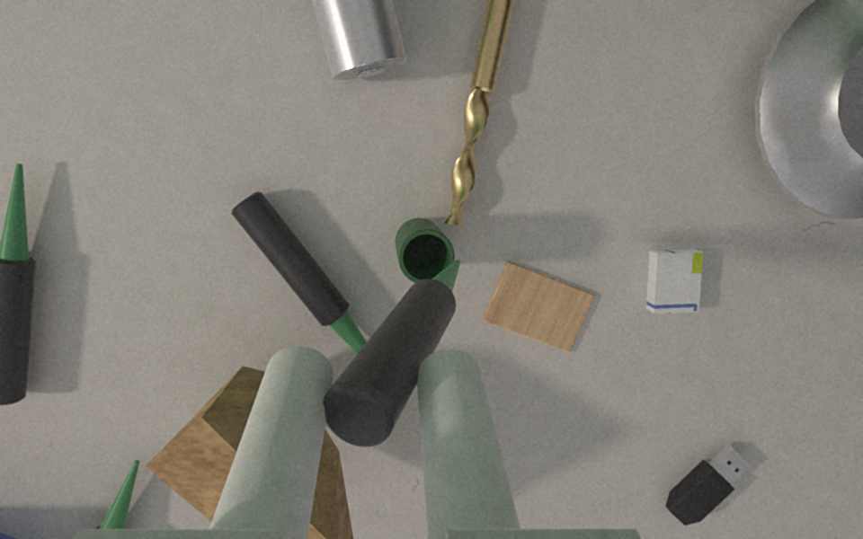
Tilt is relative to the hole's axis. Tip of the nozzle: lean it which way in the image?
Left

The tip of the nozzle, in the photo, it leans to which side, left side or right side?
right

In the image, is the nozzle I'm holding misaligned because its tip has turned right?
Yes

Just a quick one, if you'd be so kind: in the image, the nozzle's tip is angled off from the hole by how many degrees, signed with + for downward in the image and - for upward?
-8°

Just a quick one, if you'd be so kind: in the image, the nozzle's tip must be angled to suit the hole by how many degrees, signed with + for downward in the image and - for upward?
+8°

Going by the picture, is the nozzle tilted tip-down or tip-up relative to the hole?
tip-up

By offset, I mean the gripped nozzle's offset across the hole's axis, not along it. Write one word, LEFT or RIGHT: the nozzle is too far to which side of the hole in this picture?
RIGHT
